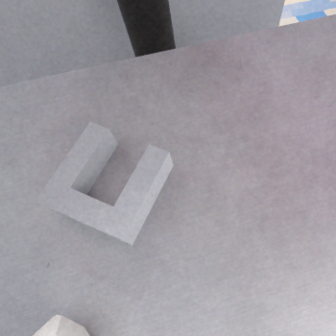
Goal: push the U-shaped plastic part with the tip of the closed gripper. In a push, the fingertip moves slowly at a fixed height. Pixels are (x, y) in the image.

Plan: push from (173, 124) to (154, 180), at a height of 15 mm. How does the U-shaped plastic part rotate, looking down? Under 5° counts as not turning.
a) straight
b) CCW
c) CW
c
